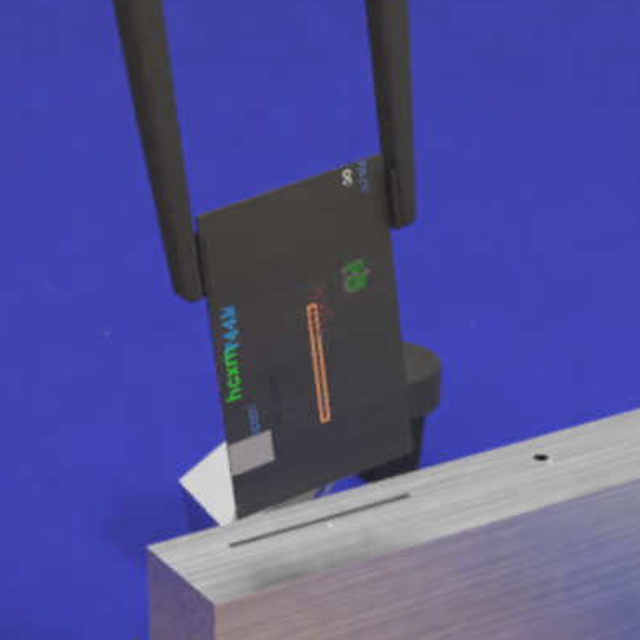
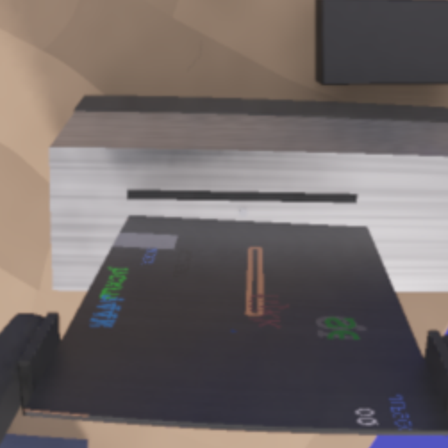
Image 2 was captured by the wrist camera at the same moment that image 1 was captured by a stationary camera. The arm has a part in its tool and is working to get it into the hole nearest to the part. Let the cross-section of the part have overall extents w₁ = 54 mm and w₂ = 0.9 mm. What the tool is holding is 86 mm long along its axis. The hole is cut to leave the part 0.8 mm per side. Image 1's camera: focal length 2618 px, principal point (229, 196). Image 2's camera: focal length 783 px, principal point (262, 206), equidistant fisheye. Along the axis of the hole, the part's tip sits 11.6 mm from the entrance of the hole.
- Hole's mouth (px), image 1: (321, 520)
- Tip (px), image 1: (326, 484)
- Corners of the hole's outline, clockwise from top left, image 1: (226, 544), (407, 493), (412, 496), (231, 548)
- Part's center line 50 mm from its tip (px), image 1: (305, 313)
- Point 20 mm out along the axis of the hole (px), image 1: (320, 451)
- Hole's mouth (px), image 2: (243, 196)
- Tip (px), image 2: (248, 222)
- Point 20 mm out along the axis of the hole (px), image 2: (252, 220)
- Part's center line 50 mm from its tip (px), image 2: (243, 311)
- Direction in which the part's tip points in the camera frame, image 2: [0.00, -0.28, 0.96]
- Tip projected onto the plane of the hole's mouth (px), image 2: (243, 208)
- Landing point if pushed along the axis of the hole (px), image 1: (326, 524)
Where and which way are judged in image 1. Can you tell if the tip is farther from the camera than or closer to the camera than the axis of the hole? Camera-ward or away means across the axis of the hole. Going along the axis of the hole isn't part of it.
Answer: Closer
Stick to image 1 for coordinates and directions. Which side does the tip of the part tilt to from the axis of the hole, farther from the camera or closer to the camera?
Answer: Farther
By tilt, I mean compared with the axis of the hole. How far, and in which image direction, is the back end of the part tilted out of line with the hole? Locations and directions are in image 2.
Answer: 6° to the left
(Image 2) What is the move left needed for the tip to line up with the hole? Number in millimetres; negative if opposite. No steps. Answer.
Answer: -1.1
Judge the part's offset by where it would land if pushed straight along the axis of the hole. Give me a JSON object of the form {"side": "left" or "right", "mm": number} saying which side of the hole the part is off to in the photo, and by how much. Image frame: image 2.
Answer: {"side": "left", "mm": 1.1}
